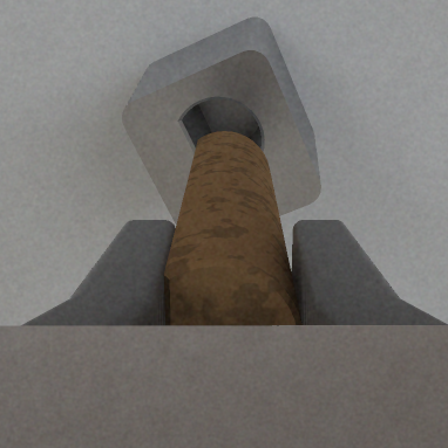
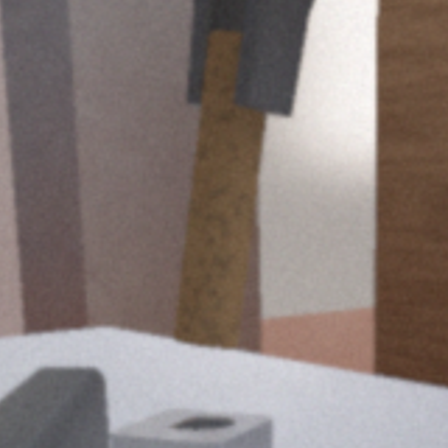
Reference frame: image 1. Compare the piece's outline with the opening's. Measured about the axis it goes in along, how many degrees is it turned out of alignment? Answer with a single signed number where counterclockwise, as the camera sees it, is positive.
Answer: -24 degrees
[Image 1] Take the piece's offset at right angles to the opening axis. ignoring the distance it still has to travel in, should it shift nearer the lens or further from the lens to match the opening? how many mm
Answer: further from the lens, 1.0 mm
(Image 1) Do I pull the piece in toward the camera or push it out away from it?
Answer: Push it out away from the camera, 1.0 mm.
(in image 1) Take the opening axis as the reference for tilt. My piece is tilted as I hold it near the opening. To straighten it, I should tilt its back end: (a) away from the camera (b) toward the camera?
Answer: a
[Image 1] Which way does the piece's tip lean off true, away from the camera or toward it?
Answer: Away
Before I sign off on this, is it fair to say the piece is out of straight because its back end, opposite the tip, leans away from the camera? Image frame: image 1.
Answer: No
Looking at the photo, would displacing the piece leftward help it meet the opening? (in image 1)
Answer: Yes
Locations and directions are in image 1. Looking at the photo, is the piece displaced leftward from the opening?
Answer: No
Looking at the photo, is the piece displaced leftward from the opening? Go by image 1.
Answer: No
